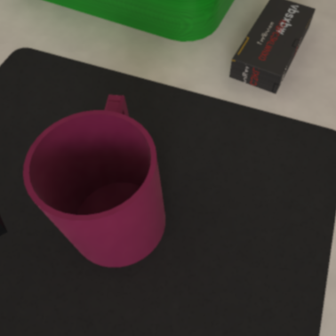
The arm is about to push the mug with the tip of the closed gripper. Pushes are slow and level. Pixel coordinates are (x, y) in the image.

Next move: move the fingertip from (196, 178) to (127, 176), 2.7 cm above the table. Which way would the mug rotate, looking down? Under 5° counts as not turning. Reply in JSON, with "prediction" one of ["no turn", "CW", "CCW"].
{"prediction": "CCW"}
